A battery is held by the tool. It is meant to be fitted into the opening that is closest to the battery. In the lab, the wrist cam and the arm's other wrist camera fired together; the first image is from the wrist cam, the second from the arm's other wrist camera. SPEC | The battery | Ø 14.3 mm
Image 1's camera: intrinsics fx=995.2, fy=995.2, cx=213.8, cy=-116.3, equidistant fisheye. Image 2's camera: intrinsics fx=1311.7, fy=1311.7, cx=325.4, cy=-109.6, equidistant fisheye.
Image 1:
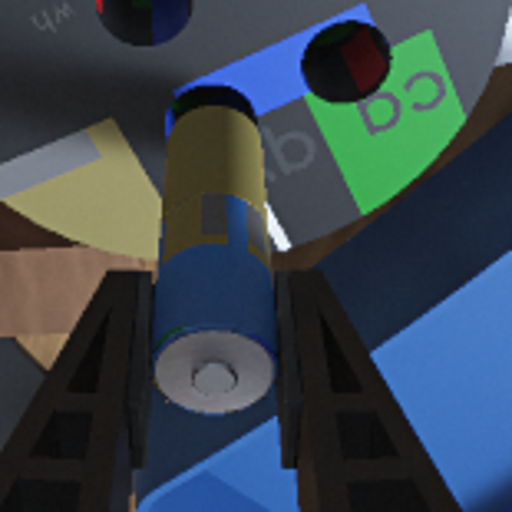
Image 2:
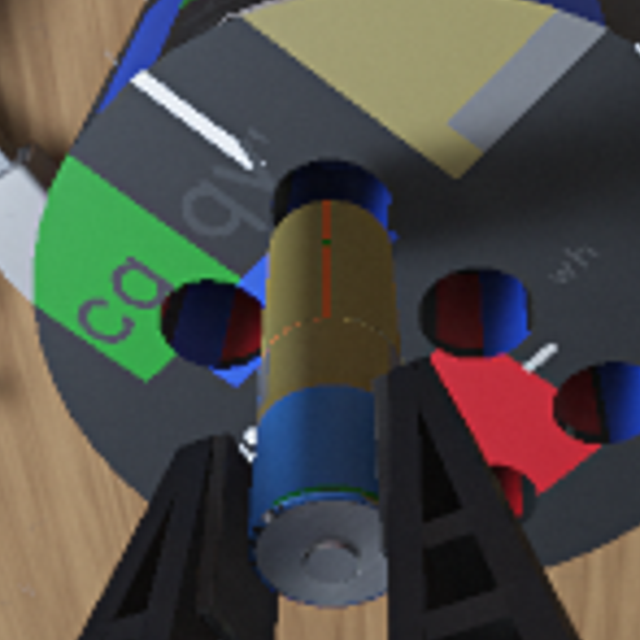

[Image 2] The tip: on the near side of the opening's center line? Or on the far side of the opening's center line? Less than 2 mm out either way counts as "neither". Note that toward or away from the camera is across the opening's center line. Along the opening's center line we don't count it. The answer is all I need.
neither
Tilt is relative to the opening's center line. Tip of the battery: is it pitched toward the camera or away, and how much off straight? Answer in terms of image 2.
Away, 2.7°
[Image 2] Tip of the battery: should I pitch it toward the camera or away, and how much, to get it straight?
Toward, 2.7°
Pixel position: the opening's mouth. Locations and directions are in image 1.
(210, 124)
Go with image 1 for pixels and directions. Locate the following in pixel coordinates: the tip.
(214, 145)
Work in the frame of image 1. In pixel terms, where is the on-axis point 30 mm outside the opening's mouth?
(228, 233)
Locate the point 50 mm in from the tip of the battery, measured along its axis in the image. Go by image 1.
(214, 373)
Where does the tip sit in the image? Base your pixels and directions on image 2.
(330, 252)
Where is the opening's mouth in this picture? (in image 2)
(331, 211)
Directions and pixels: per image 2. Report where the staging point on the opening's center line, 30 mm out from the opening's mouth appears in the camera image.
(311, 365)
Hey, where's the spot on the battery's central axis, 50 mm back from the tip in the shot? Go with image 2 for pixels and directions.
(332, 554)
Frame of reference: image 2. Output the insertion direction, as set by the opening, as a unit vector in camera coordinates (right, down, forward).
[0.07, -0.31, 0.95]
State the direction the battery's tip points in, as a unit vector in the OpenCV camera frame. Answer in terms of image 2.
[0.00, -0.27, 0.96]
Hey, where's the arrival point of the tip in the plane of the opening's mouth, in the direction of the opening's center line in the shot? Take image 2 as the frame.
(334, 216)
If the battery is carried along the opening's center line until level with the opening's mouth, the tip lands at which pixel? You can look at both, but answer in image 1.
(210, 120)
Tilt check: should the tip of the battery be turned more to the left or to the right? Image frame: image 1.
left
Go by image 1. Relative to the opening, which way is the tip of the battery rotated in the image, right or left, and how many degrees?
Right, 4.6 degrees
